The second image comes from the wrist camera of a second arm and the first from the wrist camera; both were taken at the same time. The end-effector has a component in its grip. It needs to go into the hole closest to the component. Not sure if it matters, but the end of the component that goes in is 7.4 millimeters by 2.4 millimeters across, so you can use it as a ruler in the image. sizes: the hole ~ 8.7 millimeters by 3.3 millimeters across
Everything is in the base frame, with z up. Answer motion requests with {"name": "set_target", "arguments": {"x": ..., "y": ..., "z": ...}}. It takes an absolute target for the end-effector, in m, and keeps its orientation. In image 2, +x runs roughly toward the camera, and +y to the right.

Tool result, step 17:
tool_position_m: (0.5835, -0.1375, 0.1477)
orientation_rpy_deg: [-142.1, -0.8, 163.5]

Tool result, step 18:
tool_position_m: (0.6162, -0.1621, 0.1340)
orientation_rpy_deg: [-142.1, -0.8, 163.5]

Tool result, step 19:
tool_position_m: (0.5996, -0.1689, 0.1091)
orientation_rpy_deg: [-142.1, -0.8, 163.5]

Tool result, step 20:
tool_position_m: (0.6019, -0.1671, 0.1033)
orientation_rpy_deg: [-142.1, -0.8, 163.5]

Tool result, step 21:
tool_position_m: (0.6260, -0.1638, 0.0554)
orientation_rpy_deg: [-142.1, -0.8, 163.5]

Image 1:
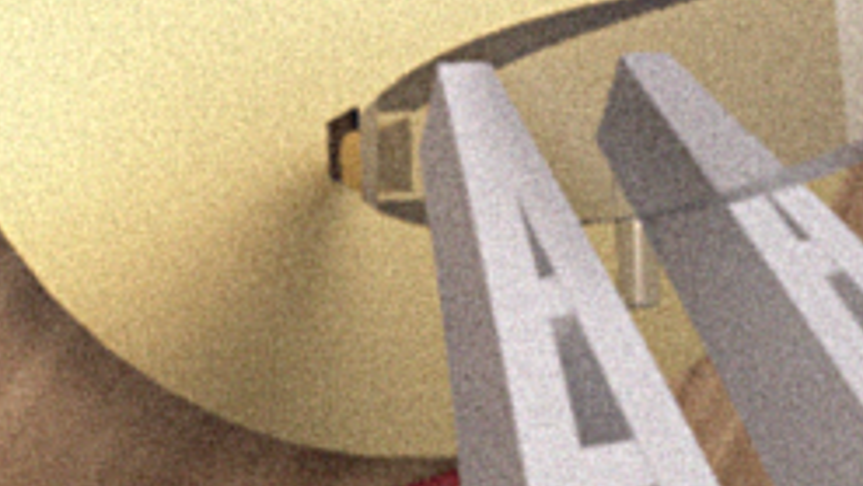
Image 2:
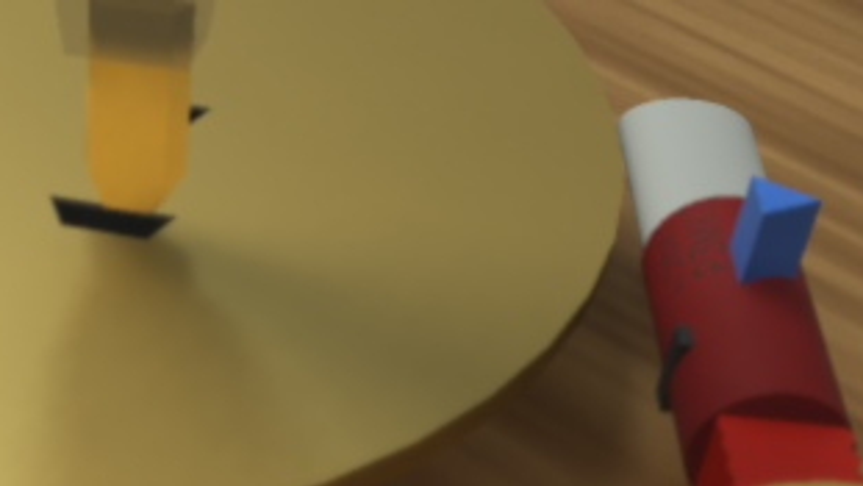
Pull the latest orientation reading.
[-142.1, -0.8, 163.5]
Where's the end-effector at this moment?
(0.6260, -0.1638, 0.0554)
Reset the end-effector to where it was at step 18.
{"name": "set_target", "arguments": {"x": 0.6162, "y": -0.1621, "z": 0.1340}}
